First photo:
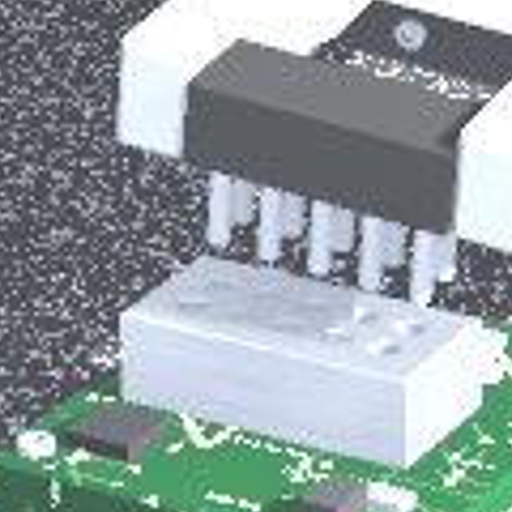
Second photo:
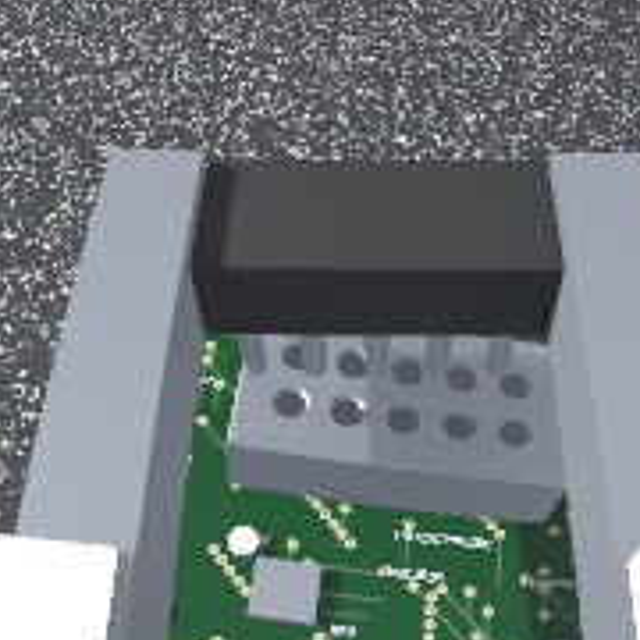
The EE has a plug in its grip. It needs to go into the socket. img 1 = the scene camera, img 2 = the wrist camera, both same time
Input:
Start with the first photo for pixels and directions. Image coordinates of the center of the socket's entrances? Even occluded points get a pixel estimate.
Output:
[300, 315]

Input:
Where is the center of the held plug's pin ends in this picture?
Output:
[329, 258]

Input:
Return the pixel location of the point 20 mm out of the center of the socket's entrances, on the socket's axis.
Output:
[299, 189]

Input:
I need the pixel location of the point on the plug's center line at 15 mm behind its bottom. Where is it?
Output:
[337, 165]

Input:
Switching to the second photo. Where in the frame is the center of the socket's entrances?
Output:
[406, 394]

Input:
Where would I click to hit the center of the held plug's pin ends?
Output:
[376, 342]

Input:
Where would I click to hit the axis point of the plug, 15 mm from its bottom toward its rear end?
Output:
[376, 272]

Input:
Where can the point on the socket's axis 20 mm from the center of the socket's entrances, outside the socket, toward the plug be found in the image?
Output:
[427, 316]

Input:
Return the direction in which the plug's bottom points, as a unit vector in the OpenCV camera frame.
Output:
[-0.01, 0.73, 0.68]

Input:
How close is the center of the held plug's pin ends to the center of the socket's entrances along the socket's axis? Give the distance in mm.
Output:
10.8 mm

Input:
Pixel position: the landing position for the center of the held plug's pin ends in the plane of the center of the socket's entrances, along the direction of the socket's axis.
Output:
[368, 382]

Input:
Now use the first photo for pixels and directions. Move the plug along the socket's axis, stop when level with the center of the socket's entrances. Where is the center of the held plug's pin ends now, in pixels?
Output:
[330, 325]

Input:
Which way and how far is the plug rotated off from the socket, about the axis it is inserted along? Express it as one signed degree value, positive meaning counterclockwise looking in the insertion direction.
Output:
+5°

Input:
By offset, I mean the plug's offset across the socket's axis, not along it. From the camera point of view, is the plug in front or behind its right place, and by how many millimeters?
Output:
In front, 3.7 mm

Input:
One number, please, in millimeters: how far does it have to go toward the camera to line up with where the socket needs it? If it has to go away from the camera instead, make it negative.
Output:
-3.7 mm

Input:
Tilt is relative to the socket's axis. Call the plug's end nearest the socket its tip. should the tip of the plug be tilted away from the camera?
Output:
no

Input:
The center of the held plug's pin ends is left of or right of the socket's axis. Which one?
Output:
Right

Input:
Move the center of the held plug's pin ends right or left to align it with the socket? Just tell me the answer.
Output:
Left
